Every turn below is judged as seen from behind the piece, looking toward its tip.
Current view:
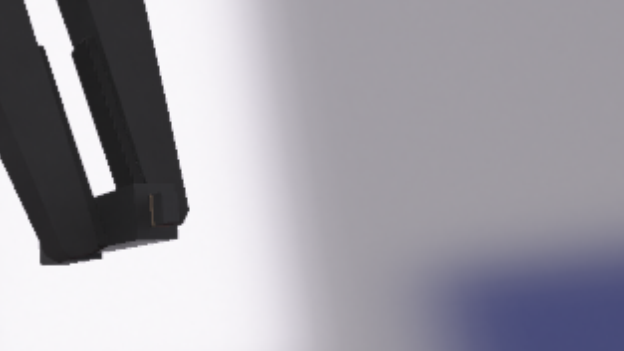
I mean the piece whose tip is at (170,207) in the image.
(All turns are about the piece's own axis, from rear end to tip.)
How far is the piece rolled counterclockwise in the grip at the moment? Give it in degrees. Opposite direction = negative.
13.3

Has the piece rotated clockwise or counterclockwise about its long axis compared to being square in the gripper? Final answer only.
counterclockwise
